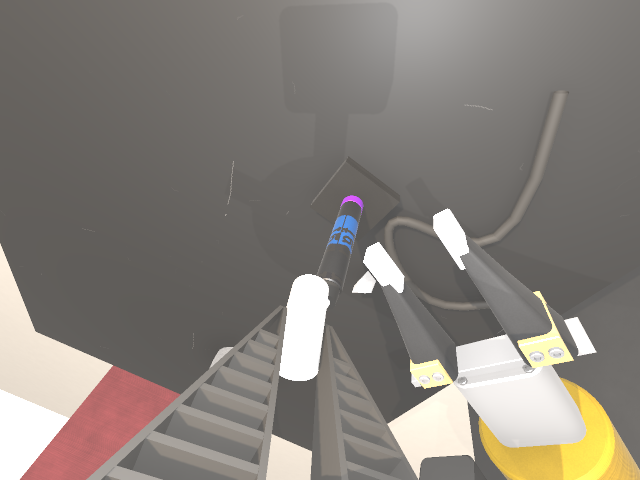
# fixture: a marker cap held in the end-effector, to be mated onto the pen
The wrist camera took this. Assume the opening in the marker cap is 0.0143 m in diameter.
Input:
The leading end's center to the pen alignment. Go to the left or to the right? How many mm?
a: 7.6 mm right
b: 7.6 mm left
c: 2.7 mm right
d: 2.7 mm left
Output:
a
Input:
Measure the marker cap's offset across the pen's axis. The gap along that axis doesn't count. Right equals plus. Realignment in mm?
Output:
7.6 mm
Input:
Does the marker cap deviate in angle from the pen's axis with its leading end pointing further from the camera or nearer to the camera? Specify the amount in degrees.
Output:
5° further
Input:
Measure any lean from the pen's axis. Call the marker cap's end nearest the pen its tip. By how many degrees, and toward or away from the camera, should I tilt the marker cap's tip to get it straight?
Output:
5 degrees, toward the camera.
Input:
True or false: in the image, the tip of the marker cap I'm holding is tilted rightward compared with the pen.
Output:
False
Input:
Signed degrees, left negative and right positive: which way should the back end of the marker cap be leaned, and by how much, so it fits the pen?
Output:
-6°
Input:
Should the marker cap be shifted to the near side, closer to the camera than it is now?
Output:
No
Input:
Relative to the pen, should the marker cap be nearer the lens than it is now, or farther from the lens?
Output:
Farther
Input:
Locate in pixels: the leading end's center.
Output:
(310, 288)
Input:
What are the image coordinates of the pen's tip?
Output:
(320, 310)
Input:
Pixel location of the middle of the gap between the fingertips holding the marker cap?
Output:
(303, 321)
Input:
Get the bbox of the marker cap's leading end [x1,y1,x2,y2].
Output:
[292, 274, 328, 301]
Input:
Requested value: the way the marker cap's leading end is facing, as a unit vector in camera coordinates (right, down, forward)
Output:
[0.12, -0.55, 0.83]
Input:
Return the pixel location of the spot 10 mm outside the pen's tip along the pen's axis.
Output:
(315, 327)
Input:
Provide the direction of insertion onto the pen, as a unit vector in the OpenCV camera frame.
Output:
[0.23, -0.59, 0.77]
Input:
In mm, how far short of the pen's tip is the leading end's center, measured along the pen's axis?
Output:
1.2 mm
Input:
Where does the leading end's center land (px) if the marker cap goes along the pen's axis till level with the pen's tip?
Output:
(311, 286)
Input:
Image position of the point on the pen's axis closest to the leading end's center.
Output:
(320, 312)
